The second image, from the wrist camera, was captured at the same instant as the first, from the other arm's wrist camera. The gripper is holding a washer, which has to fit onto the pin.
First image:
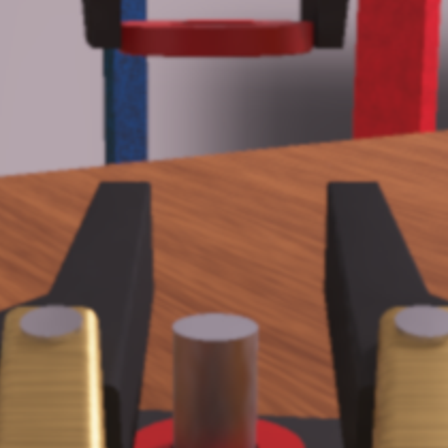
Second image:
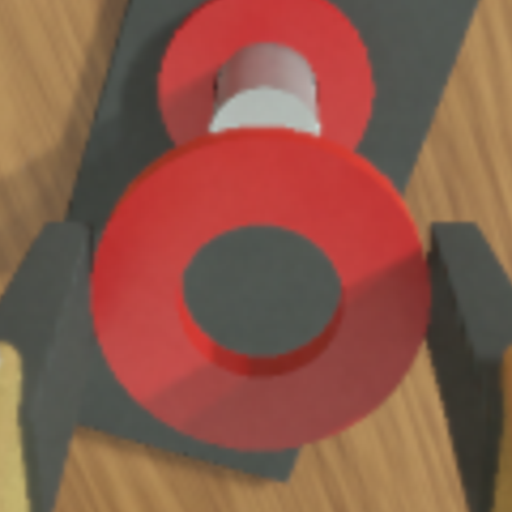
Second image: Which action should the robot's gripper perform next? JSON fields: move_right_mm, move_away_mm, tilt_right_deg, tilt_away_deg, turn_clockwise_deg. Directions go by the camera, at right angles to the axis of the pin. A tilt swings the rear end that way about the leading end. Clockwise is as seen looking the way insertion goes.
{"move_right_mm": 0.1, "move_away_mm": 1.5, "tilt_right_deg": 0, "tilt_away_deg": 3, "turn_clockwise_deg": 0}
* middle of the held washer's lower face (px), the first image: [215, 51]
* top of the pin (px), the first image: [215, 326]
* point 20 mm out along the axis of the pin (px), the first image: [216, 221]
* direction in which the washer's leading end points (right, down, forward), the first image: [0.00, 0.98, 0.21]
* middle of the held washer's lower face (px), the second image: [261, 283]
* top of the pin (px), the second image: [264, 141]
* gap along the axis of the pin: 50 mm
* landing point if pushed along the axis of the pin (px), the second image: [264, 131]
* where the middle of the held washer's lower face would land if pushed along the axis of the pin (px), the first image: [213, 324]
